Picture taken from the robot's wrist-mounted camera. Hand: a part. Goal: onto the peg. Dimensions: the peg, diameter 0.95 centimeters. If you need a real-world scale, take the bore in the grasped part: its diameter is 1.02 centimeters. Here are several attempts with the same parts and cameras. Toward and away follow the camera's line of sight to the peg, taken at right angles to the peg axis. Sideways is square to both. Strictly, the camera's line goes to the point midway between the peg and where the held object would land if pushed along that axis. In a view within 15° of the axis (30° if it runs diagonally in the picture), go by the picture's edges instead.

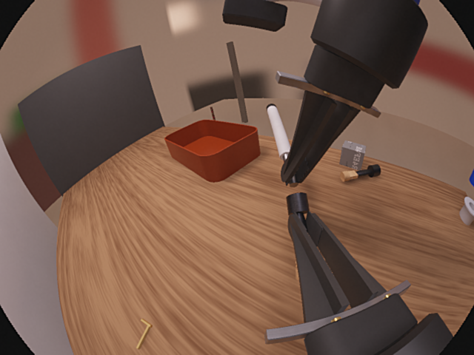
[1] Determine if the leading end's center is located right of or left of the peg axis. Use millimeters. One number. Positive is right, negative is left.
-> 0
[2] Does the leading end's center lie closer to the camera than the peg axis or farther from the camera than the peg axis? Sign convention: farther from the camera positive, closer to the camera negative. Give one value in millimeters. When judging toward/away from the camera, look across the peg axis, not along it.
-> 0
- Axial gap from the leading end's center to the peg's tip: 13 mm

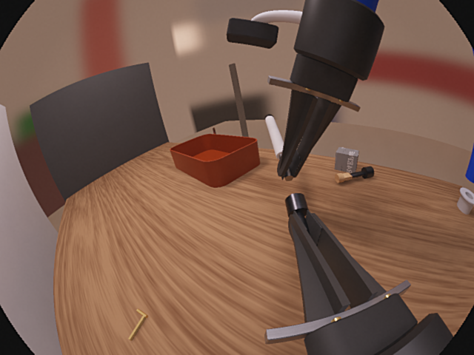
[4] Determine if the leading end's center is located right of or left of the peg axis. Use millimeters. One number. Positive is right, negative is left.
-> 0
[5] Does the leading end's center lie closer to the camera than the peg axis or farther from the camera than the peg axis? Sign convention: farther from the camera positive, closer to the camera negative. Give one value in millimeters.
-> 0
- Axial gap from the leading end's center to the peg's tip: 28 mm

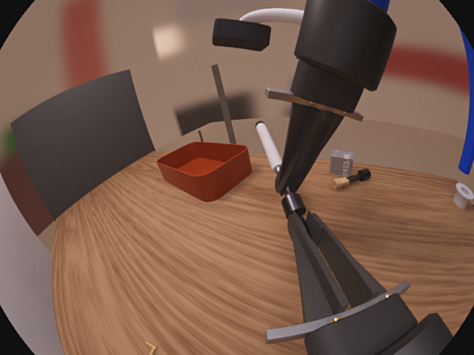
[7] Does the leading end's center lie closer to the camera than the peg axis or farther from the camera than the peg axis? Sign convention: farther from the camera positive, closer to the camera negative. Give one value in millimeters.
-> -4
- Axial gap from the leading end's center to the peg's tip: 8 mm

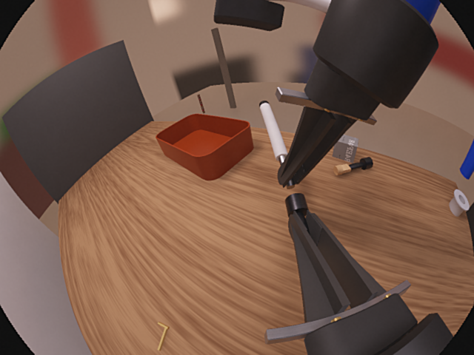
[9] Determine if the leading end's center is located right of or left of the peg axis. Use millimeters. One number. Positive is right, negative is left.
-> 1
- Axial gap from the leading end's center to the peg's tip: 15 mm

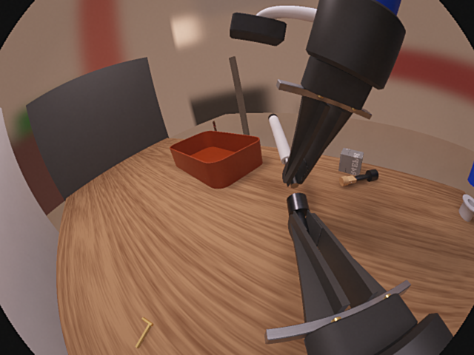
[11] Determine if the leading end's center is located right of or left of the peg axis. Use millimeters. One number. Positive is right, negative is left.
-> -2
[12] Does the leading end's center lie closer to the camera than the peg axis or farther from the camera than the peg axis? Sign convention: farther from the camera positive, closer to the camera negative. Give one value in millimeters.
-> -2
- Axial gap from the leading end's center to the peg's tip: 17 mm

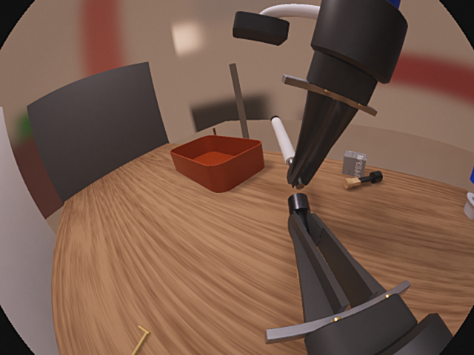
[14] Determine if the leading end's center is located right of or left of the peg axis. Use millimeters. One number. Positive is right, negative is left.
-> -6
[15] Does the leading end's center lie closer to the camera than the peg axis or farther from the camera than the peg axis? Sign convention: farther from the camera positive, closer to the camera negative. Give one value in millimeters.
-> 4
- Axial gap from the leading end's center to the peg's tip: 11 mm

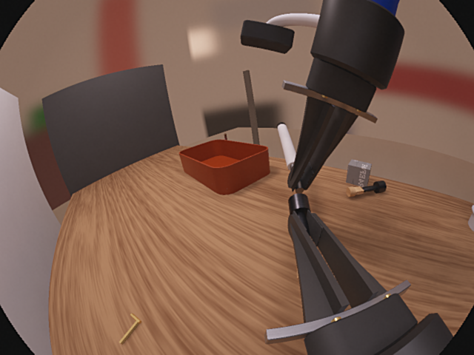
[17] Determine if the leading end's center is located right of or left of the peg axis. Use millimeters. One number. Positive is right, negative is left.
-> -4
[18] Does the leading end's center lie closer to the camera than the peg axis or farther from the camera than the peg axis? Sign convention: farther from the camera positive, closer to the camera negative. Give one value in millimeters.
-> 1
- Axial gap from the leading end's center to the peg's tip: 10 mm
